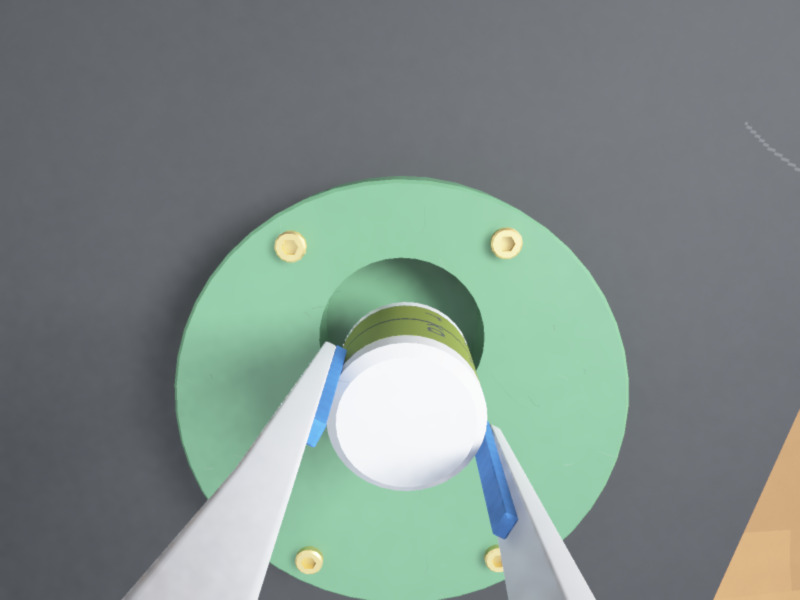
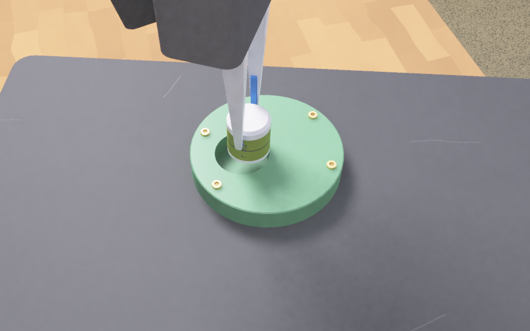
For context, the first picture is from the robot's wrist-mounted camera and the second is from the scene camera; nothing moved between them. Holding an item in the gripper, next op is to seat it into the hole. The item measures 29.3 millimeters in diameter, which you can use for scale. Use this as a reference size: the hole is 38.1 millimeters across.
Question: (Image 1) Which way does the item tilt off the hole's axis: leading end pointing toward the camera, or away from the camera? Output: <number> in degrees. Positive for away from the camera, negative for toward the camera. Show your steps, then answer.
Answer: If it were straight, the item would be seen about 20° from end-on
It's seen about 20° from end-on
Its back end leans 20 - 20 = 0°
Answer: 0
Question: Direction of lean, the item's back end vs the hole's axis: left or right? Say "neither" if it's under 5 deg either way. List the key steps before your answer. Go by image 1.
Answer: Leading end at (405, 361)
30 mm back along its center line: (406, 418)
If it were straight, that would be at (405, 417)
The difference has a component of 1.2 px right
At about 5.48 px/mm, that's 1.2 / 5.48 = 0.2 mm
Its back end leans asin(0.2 / 30) = 0° that way
Answer: neither
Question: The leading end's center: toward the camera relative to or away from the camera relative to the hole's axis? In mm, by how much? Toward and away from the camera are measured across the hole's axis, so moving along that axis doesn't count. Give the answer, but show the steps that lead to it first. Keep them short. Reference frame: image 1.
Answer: Image 1: leading end at (405, 361), hole at (401, 339)
Image 2: leading end at (248, 149), hole at (242, 152)
Let g be the gap along the axis, d the offset away from image 1's camera, and s the offset to the right in image 1
s ≈ 0.8 mm
In image 1 it looks 5.1 mm out along the axis: 0.3 g + 0.95 d - 0.01 s = 5.1
In image 2 it looks 2.3 mm out along the axis: 0.64 g + 0.12 d + 0.76 s = 2.3
Solving: g = 1.7 mm, d = 4.8 mm
Answer: Away, 4.8 mm
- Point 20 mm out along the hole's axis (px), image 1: (401, 369)
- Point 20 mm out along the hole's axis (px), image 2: (241, 133)
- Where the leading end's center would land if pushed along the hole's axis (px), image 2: (248, 150)
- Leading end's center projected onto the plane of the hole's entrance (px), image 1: (405, 359)
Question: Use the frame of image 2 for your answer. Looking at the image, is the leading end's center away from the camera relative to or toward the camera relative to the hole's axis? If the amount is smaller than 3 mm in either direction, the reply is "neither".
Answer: neither
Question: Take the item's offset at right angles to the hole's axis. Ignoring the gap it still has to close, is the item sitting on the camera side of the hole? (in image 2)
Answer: No
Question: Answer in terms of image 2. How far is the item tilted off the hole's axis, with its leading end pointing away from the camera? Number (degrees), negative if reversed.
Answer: -1
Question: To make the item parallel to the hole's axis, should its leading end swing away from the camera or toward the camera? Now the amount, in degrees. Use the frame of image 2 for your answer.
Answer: Away, 1 deg
